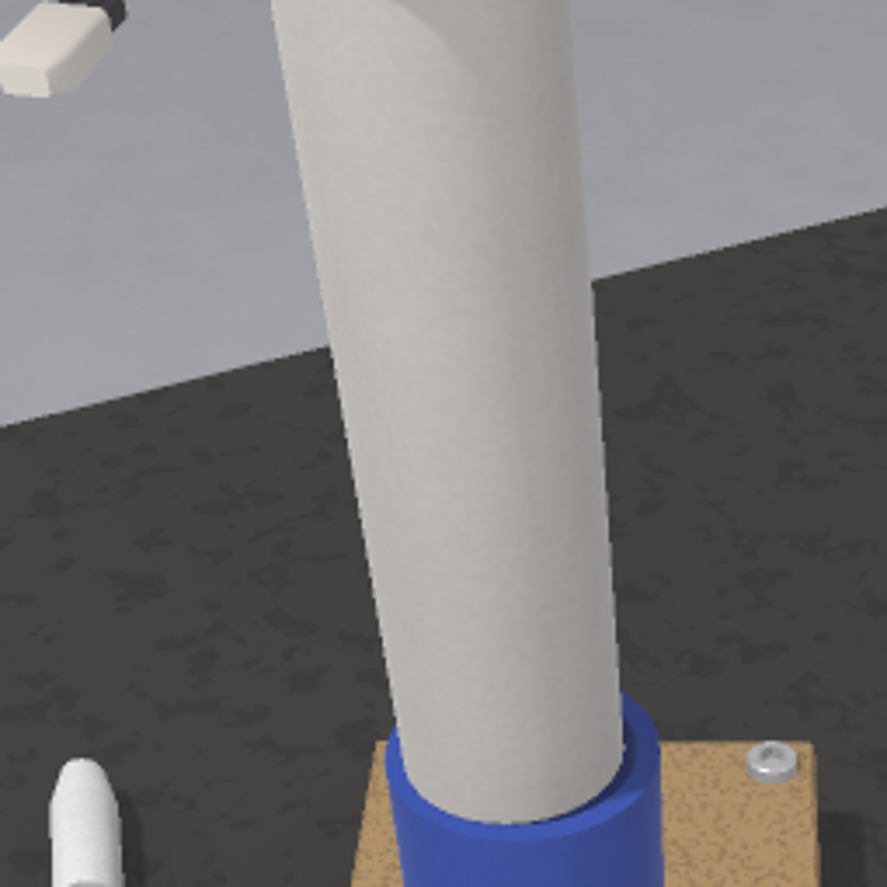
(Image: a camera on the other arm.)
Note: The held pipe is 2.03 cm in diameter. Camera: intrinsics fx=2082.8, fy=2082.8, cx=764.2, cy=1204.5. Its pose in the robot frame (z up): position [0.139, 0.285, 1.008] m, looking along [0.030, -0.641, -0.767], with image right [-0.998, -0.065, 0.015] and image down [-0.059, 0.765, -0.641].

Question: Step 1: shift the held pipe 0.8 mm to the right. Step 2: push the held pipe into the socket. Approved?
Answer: Yes. It's already straight, so go ahead.
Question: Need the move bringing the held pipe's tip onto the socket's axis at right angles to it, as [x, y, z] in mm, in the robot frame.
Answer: [-0.7, -0.5, 0.0]
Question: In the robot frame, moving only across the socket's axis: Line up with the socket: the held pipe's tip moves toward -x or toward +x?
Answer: -x
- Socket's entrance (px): (523, 751)
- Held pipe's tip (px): (513, 750)
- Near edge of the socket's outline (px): (530, 824)
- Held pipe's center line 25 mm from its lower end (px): (484, 511)
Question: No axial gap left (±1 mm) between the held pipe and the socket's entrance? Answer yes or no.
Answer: Yes
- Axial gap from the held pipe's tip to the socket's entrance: 0.5 mm
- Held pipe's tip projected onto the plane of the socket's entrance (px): (514, 754)
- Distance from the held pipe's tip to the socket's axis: 0.9 mm
